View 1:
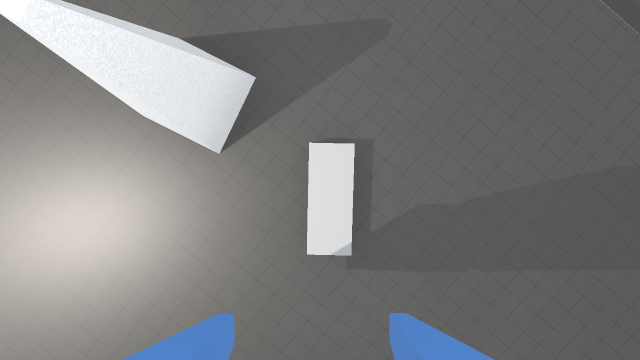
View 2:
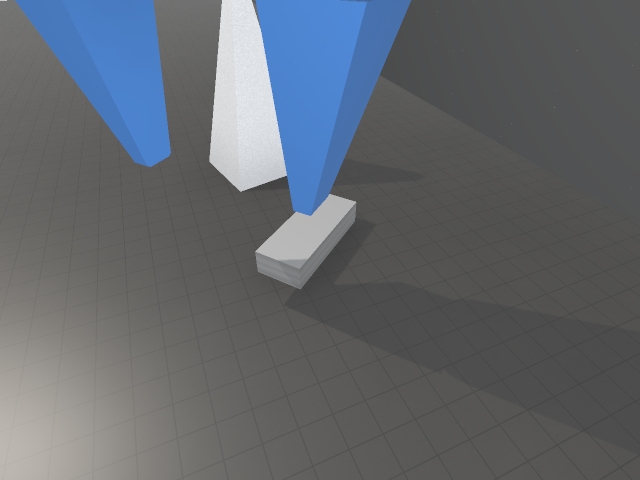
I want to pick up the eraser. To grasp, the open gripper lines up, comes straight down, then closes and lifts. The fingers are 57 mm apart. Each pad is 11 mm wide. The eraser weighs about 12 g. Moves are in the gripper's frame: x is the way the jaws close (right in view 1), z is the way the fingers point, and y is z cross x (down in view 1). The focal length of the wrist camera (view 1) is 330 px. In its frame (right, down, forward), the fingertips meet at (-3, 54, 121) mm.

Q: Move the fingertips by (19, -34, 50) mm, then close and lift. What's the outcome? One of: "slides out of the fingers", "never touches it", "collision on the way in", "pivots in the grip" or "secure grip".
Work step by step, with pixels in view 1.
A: Open fingertips: (294, 213) and (406, 212)
Their height above the table: 6 mm
Way in: clear.
The fingers overlap it by 6 mm from their tips.
Width at the pads: 22 mm
Once gripped, the pads press on it about 5° from head-on.
Weight: about 12 g
Center of mass: (330, 198), 7 mm horizontally from the middle of where it's gripped
The pads can hold that.
Answer: secure grip

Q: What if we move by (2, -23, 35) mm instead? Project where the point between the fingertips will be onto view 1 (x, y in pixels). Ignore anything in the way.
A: (317, 240)
